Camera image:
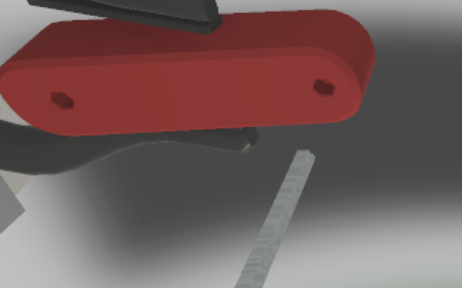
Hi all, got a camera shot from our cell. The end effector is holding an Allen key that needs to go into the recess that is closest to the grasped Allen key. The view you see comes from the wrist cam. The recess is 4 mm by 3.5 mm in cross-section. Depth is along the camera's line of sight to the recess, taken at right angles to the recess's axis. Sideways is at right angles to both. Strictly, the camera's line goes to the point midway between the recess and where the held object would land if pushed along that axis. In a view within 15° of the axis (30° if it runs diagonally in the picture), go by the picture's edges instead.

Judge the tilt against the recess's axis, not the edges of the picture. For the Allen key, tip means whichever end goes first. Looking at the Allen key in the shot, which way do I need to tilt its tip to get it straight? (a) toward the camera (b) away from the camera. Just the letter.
a
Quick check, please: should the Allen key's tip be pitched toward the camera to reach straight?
Yes
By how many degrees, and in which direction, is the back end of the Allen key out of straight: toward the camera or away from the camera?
5.3°, toward the camera
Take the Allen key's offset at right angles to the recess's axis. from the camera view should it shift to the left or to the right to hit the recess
to the left
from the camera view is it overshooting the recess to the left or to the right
to the right
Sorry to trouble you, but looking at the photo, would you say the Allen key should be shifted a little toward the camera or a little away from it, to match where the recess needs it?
toward
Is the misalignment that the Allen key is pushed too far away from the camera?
Yes
